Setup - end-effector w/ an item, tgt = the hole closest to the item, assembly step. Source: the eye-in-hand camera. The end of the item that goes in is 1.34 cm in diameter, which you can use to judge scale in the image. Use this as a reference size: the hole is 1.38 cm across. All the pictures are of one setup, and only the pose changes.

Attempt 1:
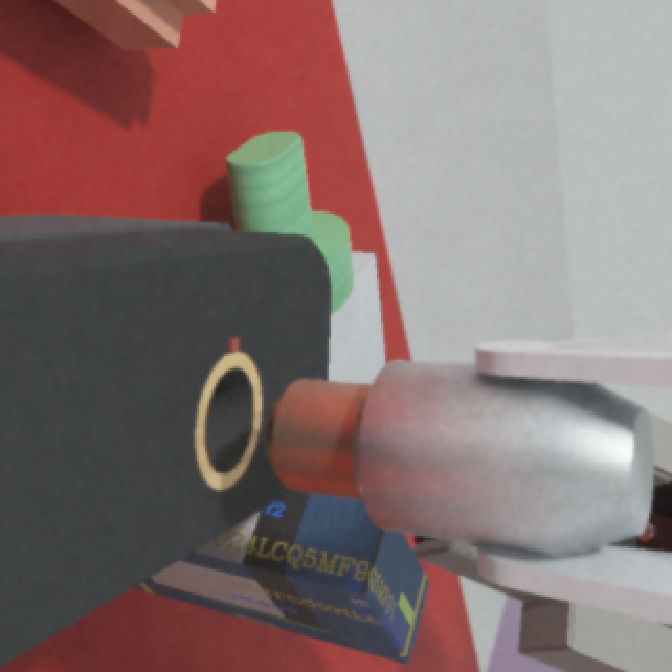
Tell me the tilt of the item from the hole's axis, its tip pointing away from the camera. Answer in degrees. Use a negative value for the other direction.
+4
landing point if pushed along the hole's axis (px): (223, 422)

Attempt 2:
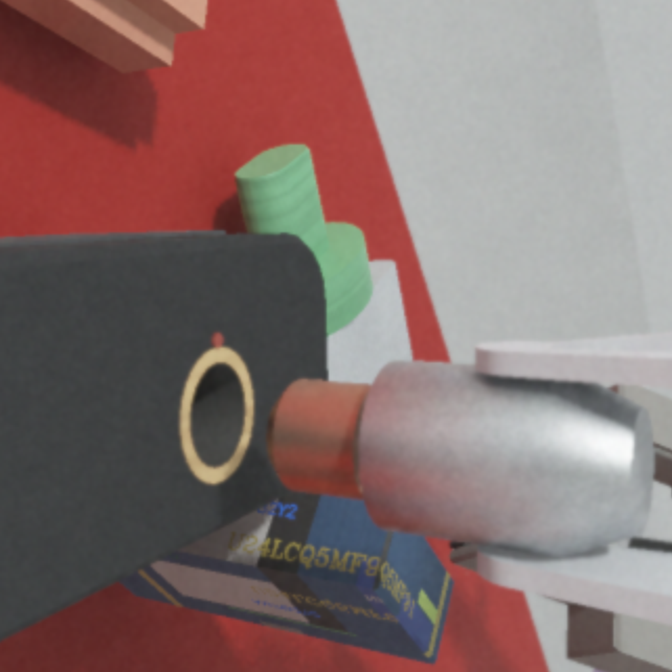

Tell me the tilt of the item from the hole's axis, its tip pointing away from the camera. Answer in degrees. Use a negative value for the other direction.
0
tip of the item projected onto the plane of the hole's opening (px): (209, 425)

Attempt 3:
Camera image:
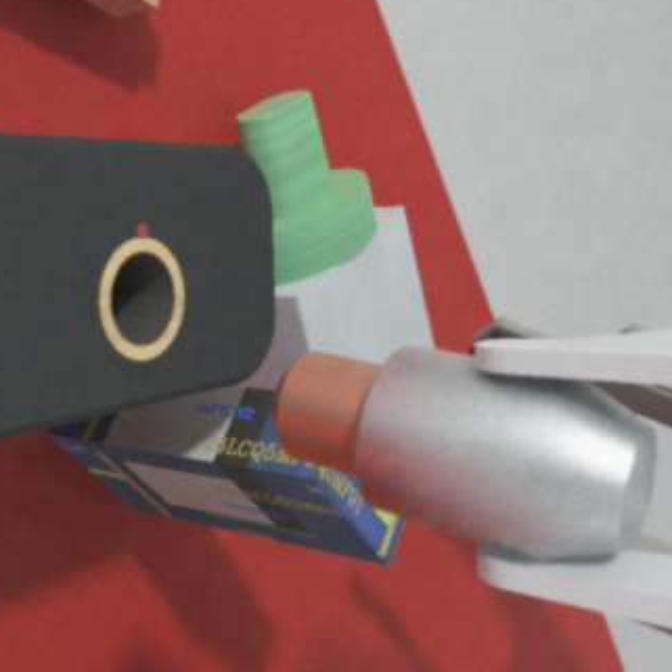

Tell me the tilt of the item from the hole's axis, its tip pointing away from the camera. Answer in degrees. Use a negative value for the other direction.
-4
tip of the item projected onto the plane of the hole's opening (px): (127, 383)

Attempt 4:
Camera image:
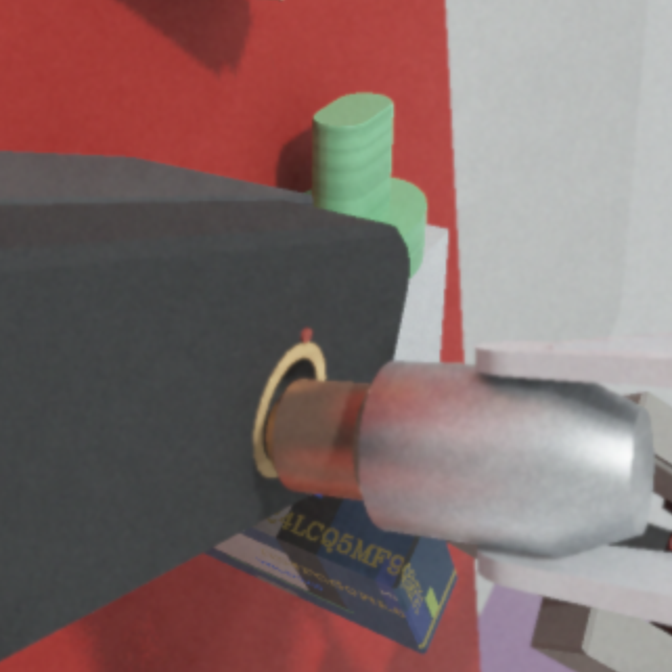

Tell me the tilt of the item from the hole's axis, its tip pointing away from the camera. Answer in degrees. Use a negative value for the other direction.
+5
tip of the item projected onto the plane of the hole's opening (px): (275, 429)

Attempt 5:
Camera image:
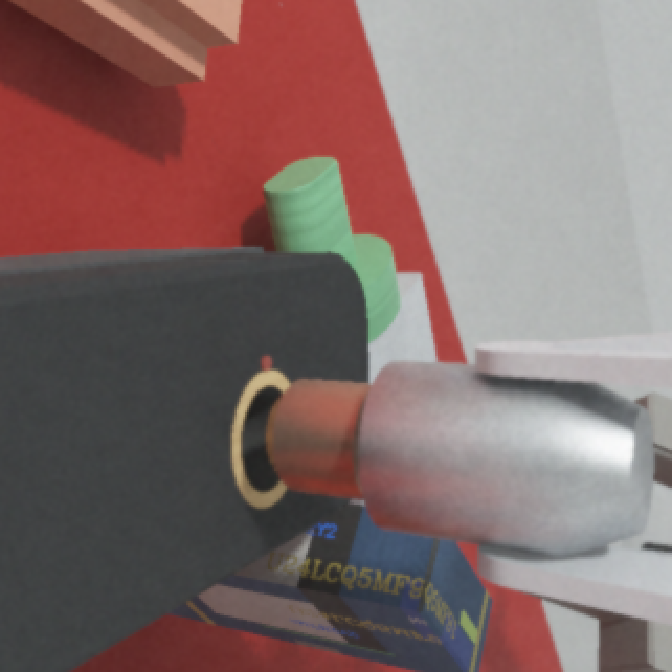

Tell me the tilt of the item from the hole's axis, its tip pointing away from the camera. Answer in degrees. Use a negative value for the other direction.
0
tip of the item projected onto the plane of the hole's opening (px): (249, 429)

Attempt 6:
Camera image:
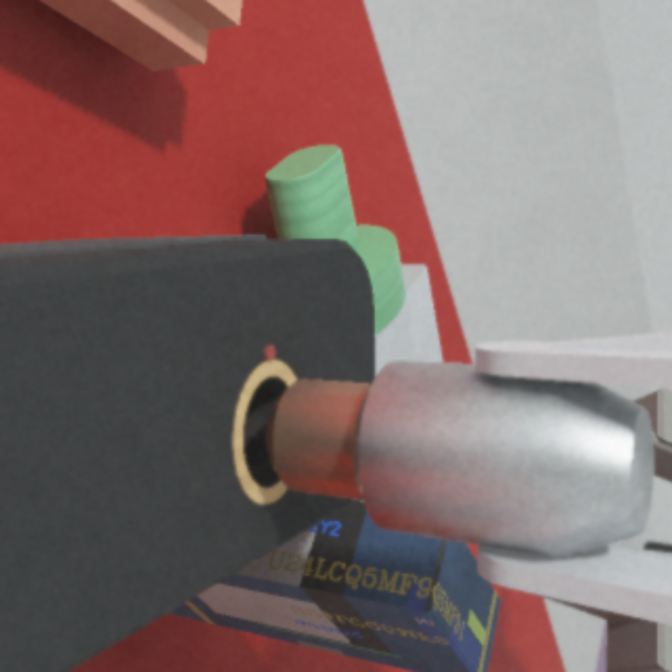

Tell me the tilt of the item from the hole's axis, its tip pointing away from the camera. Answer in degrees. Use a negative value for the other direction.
0
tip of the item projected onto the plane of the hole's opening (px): (270, 431)

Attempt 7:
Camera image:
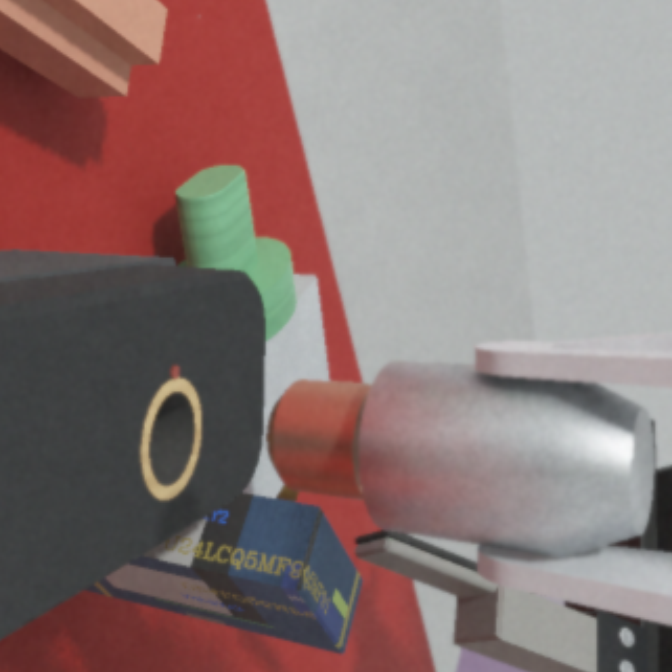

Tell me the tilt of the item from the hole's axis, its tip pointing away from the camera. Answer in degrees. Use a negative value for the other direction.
+6
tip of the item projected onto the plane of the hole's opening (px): (125, 410)

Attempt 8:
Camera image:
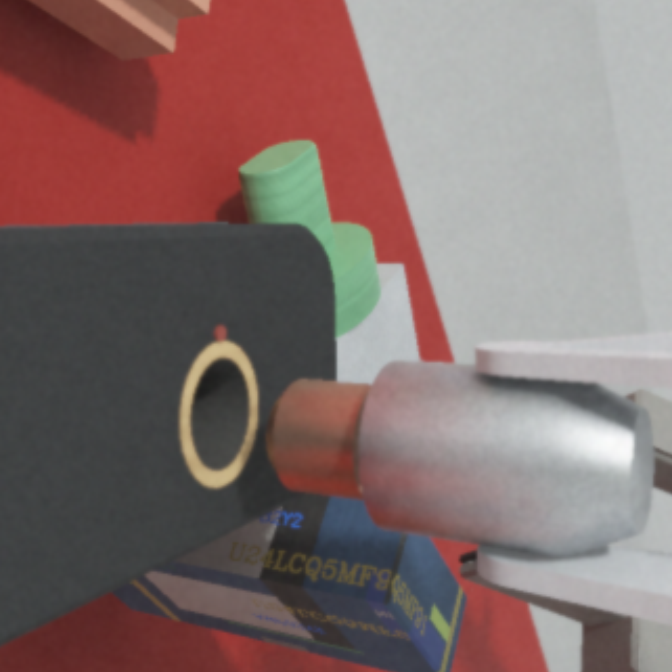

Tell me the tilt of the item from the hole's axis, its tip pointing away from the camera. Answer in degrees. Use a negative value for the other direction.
0
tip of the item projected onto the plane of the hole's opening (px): (243, 428)
